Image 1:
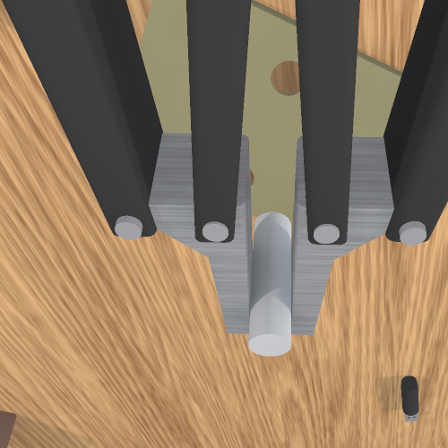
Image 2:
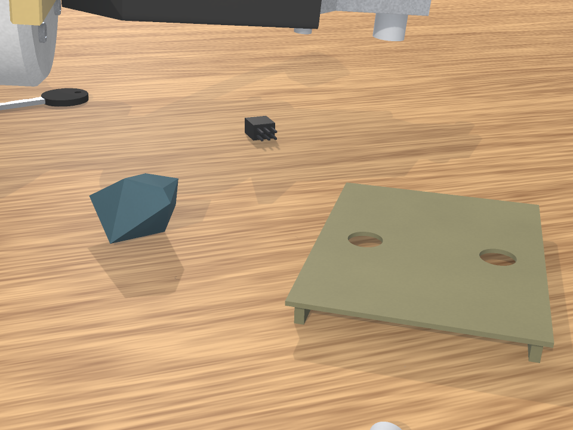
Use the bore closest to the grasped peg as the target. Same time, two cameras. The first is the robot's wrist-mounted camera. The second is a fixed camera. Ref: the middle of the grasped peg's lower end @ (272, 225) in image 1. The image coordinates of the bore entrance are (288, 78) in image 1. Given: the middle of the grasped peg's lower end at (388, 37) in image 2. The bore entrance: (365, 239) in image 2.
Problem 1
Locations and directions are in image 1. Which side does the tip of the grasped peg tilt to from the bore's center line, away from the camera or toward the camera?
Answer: Toward
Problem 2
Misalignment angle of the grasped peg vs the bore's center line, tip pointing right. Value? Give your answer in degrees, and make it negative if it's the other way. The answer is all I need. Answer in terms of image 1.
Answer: 2
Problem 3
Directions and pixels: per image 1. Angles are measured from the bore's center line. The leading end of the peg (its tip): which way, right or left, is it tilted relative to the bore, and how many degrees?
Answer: Right, 2°
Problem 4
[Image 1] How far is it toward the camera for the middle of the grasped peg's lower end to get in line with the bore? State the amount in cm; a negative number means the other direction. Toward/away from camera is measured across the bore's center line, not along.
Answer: 0.04
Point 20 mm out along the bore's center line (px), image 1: (290, 113)
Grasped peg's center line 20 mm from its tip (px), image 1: (271, 289)
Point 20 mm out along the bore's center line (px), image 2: (369, 184)
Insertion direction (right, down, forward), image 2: [-0.02, 0.91, 0.42]
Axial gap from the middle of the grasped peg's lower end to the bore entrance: 6.84 cm
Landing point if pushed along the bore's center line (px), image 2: (372, 247)
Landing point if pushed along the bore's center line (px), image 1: (270, 80)
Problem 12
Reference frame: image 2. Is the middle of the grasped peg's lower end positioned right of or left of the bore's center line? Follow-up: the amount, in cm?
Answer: 0.24 cm right
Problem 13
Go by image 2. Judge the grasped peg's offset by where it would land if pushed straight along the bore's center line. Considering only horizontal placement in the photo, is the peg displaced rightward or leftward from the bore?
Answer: It's displaced rightward.
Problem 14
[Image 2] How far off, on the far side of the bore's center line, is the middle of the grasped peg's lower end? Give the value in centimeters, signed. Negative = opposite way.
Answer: -0.56
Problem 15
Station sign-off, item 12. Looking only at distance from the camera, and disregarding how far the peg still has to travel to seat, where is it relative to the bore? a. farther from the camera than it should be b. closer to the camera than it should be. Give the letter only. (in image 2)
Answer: b
